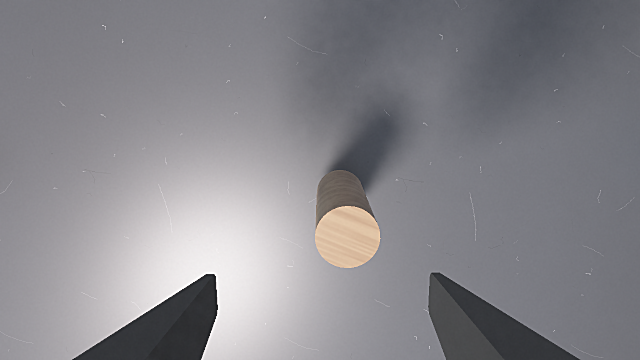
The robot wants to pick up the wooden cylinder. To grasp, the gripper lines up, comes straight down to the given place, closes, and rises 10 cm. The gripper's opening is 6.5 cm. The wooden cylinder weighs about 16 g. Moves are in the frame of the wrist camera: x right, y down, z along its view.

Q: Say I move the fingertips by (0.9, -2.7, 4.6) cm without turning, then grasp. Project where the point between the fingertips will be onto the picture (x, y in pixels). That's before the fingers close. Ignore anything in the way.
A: (342, 197)

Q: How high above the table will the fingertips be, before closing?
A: 3.5 cm

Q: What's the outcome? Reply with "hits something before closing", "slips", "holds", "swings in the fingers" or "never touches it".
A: holds

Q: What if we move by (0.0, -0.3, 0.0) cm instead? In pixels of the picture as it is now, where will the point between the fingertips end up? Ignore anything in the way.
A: (322, 281)
